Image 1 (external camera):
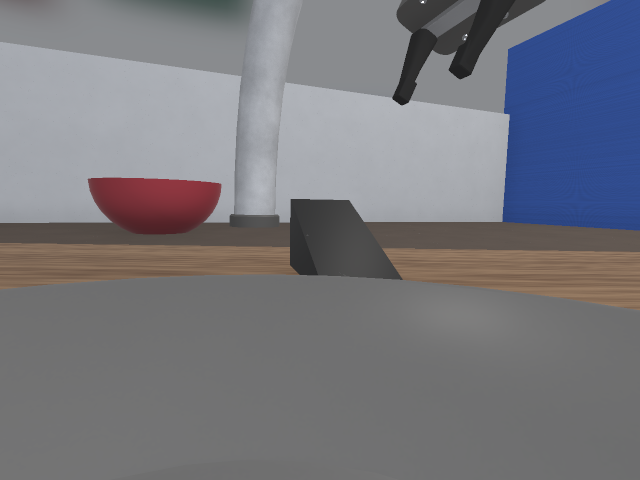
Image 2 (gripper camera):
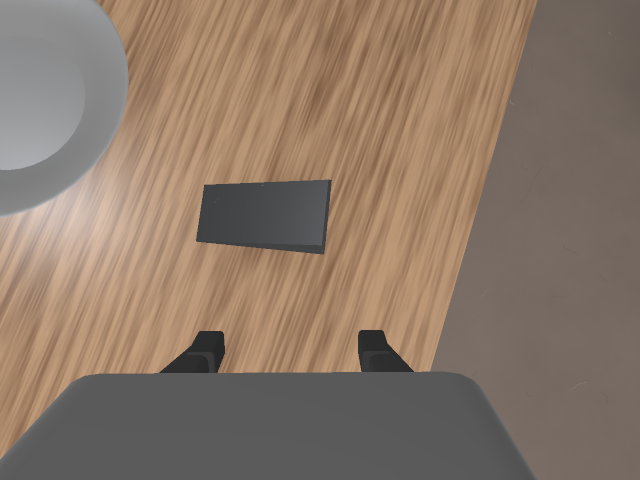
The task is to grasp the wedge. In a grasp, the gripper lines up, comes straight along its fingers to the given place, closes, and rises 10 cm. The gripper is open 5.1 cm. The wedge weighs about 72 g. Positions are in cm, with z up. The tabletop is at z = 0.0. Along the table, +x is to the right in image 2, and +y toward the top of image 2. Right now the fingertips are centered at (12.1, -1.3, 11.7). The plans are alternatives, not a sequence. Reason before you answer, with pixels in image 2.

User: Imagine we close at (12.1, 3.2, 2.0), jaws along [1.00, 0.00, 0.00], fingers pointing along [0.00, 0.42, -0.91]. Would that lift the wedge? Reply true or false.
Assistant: Open fingertips: (260, 255) and (341, 254)
Their height above the table: 2.0 cm
Way in: clear.
The fingers overlap it by 0.2 cm from their tips.
They only catch its edge, so the first finger pushes it aside.
Answer: false

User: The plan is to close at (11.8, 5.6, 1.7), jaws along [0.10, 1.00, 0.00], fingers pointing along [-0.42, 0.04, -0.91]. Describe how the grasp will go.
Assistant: Open fingertips: (292, 257) and (301, 179)
Their height above the table: 1.7 cm
Way in: clear.
The fingers overlap it by 3.0 cm from their tips.
Width at the pads: 3.9 cm
Once gripped, the pads press on it head-on.
Weight: about 72 g
Center of mass: (280, 217)
The pads can hold that.
Answer: It's held firmly, and lifts cleanly.

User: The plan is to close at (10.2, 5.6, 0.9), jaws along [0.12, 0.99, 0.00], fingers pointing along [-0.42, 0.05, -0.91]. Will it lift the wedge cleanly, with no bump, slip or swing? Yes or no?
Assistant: Open fingertips: (268, 259) and (278, 183)
Their height above the table: 0.9 cm
Way in: clear.
The fingers overlap it by 3.0 cm from their tips.
Width at the pads: 3.9 cm
Once gripped, the pads press on it head-on.
Weight: about 72 g
Center of mass: (280, 217)
The pads can hold that.
Answer: Yes

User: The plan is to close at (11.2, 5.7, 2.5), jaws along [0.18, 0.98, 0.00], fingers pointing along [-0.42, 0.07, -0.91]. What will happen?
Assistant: Open fingertips: (279, 254) and (294, 175)
Their height above the table: 2.5 cm
Way in: clear.
The fingers overlap it by 1.5 cm from their tips.
Width at the pads: 4.0 cm
Once gripped, the pads press on it about 5° from head-on.
Weight: about 72 g
Center of mass: (280, 217)
The pads can hold that.
Answer: It's held firmly, and lifts cleanly.

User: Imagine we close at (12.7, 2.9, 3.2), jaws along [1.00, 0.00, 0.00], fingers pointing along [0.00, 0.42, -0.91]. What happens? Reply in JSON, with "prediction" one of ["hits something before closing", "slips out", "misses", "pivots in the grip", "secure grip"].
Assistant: Open fingertips: (267, 258) and (352, 257)
Their height above the table: 3.2 cm
Way in: clear.
Between the pads: nothing. They close 0.3 cm to the side of it.
Answer: {"prediction": "misses"}
